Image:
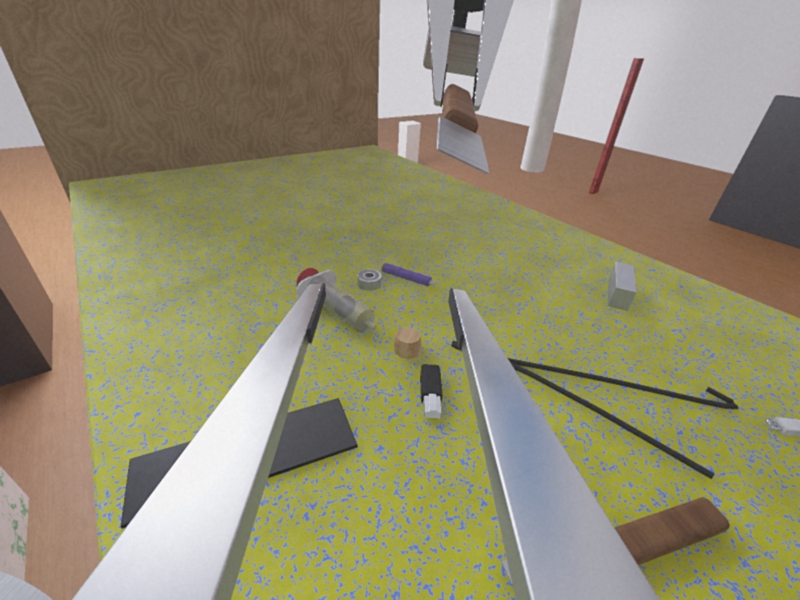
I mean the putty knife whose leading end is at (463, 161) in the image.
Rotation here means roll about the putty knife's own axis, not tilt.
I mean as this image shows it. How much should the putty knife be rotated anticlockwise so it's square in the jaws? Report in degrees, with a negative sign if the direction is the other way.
18

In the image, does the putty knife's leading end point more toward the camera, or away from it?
Toward
